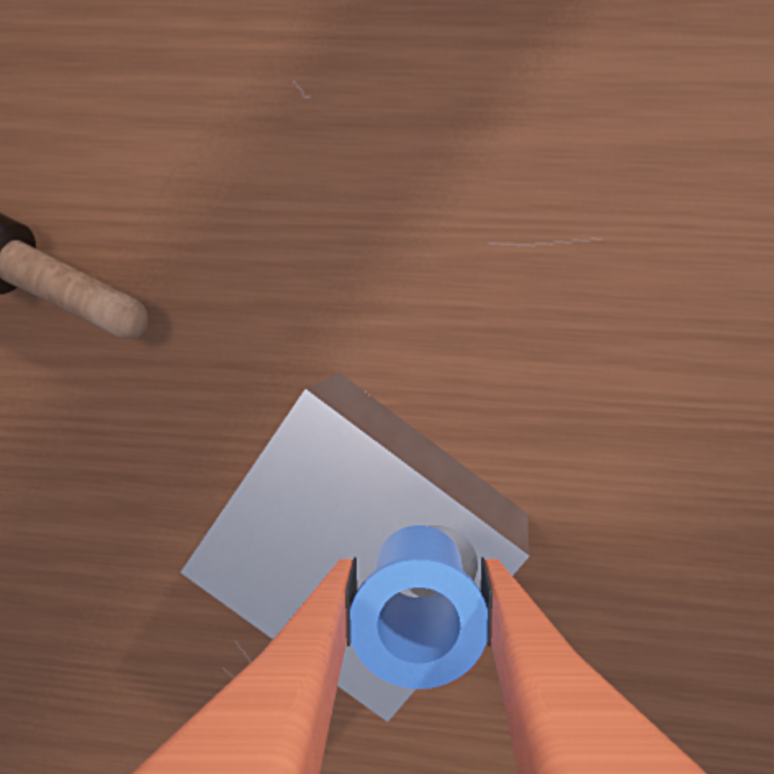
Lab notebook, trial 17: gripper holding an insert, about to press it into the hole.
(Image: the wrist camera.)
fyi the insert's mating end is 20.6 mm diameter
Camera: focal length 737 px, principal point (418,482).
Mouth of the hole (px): (436,563)
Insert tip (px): (418,565)
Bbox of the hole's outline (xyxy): [396, 525, 477, 601]
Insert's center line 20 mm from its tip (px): (418,599)
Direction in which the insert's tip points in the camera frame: [0.00, -0.25, 0.97]
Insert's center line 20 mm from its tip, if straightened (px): (407,599)
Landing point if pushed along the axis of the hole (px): (436,514)

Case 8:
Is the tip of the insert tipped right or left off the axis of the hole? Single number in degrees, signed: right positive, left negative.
-7

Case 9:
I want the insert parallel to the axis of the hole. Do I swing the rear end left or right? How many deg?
7° left

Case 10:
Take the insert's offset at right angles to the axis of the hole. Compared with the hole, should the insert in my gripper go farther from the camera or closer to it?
It should go farther from the camera.
